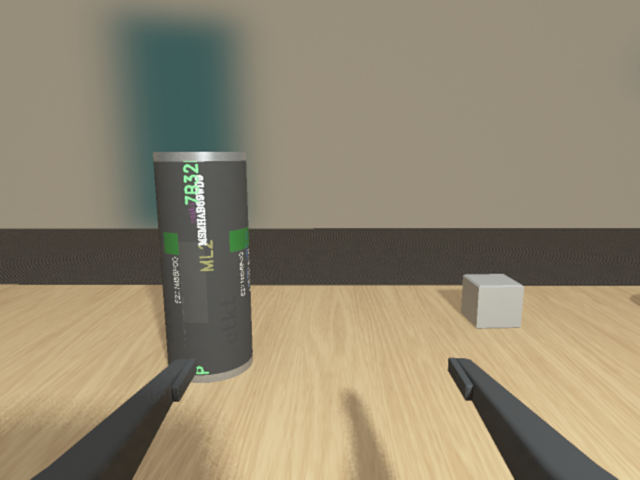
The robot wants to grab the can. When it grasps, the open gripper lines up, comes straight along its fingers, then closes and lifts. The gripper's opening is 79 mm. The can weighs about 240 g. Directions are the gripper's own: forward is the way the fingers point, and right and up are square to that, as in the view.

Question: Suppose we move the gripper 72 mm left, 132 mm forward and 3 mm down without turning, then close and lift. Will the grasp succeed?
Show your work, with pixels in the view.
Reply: Open fingertips: (137, 270) and (267, 269)
Their height above the table: 64 mm
Way in: clear.
The fingers overlap it by 19 mm from their tips.
Width at the pads: 49 mm
Once gripped, the pads press on it about 15° from head-on.
Weight: about 240 g
Center of mass: (206, 262)
The pads can hold that.
Answer: Yes

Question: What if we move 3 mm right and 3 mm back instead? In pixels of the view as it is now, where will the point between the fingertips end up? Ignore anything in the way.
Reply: (333, 369)

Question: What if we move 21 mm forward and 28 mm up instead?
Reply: (321, 262)

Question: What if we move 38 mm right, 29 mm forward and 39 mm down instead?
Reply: (419, 421)

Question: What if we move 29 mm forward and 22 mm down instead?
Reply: (322, 382)

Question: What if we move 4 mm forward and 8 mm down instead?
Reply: (322, 380)

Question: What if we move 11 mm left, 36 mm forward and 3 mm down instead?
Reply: (294, 329)

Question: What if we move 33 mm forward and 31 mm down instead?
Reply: (322, 398)

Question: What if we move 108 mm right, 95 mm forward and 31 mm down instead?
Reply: (523, 336)
